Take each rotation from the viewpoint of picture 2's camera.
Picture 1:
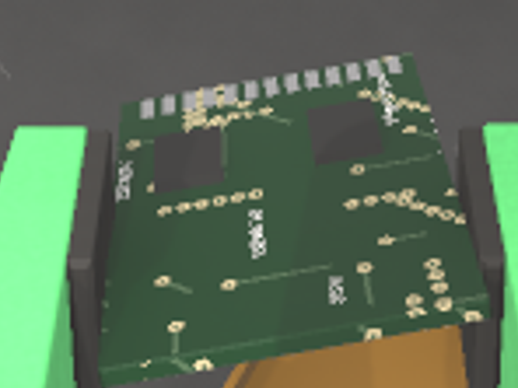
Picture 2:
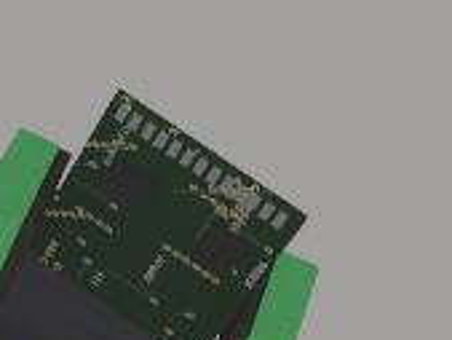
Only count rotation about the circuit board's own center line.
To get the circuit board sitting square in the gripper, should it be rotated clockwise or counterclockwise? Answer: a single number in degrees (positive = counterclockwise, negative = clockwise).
9

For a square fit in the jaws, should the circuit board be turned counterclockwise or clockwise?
counterclockwise
